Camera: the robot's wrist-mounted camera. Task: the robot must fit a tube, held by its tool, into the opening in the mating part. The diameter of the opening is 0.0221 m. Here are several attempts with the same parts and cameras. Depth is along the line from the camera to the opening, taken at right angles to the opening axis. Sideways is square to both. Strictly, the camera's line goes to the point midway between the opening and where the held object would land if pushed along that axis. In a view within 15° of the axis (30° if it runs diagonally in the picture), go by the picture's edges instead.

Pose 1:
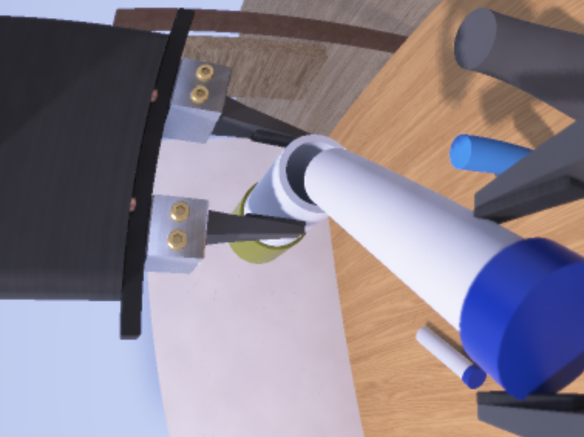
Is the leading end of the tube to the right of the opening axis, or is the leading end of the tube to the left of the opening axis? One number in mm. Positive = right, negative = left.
1.6

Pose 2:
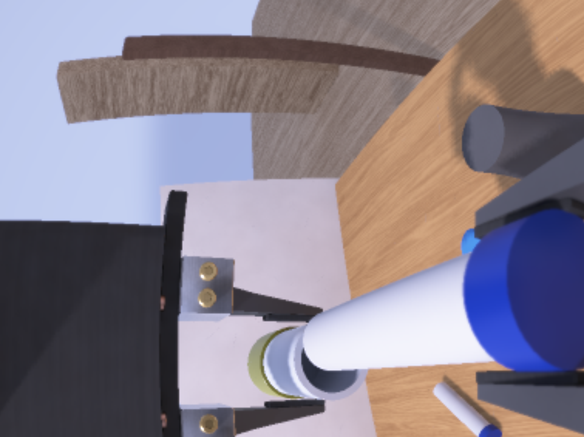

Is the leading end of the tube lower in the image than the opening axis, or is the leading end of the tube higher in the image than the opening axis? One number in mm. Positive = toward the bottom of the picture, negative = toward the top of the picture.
-5.9

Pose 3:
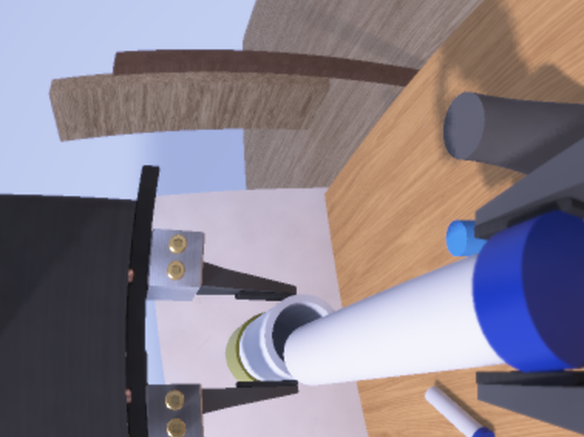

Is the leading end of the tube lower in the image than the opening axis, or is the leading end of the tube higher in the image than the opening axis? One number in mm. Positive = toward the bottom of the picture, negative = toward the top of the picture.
6.2

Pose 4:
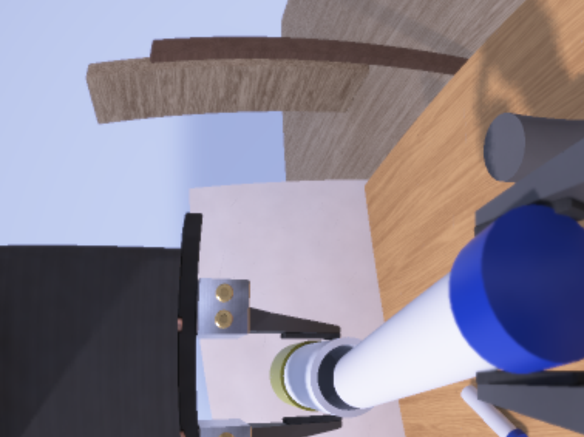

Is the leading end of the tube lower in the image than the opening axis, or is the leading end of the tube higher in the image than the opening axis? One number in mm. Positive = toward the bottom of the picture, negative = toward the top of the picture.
0.4

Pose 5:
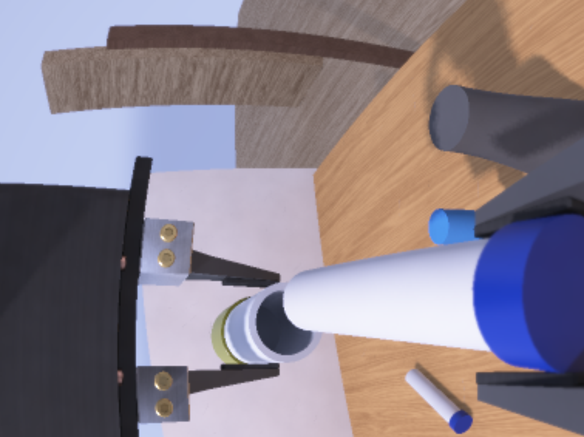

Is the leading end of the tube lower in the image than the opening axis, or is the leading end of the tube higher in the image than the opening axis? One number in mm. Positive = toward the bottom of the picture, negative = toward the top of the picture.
-4.3

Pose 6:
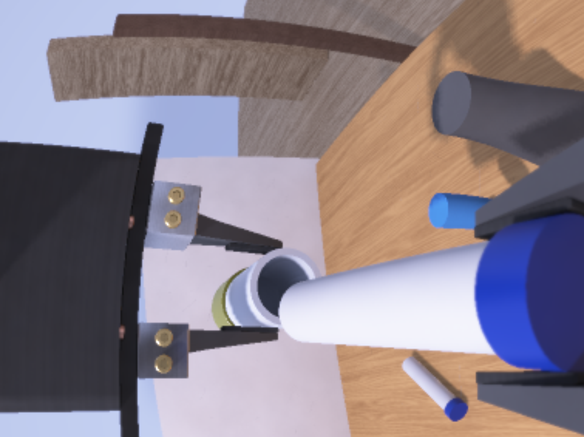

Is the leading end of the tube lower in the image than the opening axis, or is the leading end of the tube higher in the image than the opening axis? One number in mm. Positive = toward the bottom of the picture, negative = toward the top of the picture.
9.8

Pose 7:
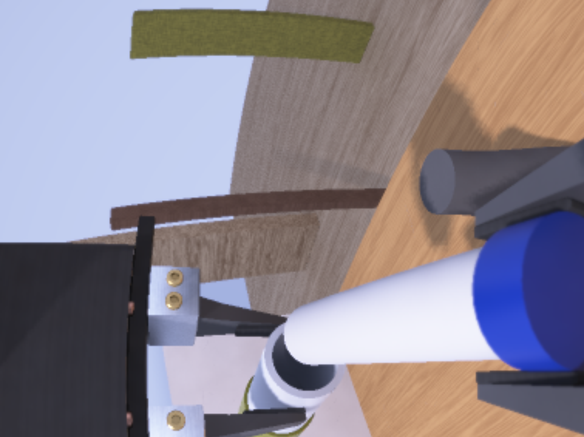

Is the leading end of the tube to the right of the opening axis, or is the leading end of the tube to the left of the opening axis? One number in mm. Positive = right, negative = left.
-1.0

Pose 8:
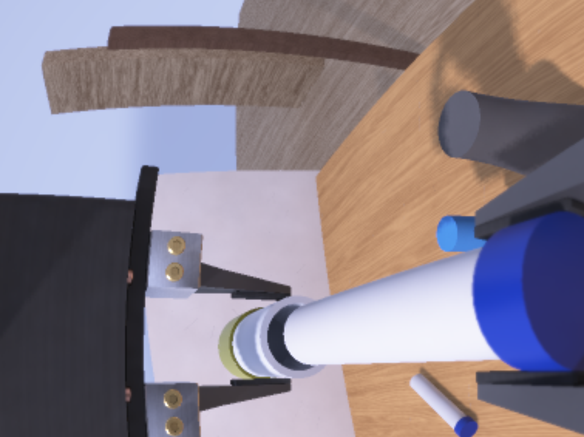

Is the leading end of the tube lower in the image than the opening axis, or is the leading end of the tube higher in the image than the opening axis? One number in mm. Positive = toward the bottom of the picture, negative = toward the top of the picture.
0.0
